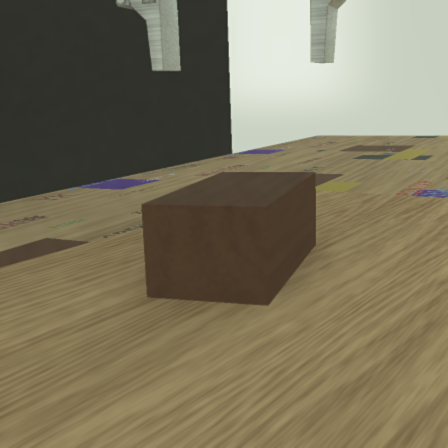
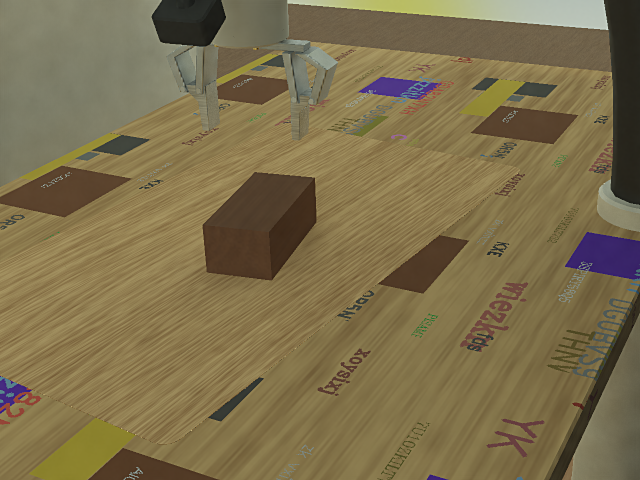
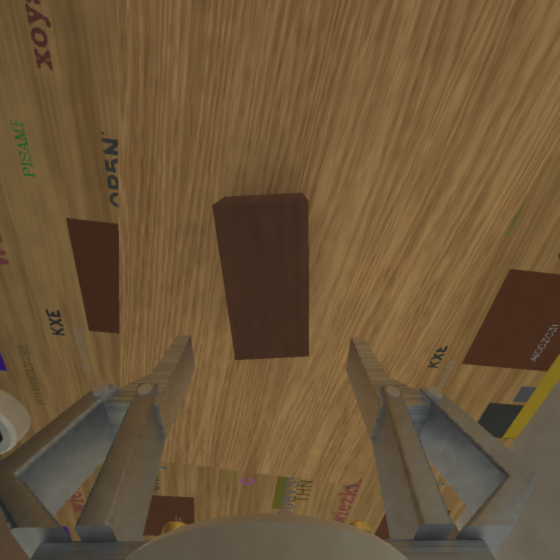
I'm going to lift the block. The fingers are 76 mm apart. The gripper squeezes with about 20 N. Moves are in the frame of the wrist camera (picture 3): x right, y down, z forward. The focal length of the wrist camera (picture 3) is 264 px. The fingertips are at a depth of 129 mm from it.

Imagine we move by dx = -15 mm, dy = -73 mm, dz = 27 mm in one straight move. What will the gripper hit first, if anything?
Nothing

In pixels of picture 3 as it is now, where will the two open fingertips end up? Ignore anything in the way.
(182, 215) and (311, 218)

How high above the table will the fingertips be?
49 mm
